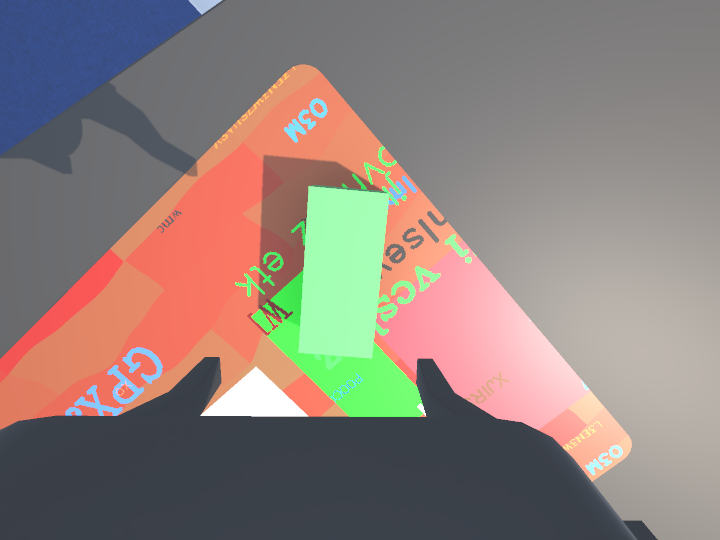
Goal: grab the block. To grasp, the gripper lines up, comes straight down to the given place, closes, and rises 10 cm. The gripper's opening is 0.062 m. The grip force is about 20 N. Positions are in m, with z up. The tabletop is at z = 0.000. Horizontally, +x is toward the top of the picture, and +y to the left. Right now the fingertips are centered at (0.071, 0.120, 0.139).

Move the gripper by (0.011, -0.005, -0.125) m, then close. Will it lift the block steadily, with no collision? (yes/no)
yes
